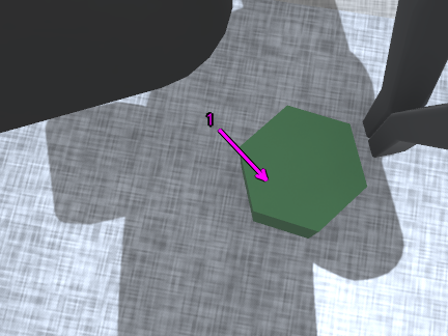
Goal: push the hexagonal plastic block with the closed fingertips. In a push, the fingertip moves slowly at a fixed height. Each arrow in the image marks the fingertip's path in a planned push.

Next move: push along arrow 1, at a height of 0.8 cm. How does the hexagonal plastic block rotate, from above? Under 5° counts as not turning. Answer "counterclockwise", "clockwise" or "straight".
counterclockwise
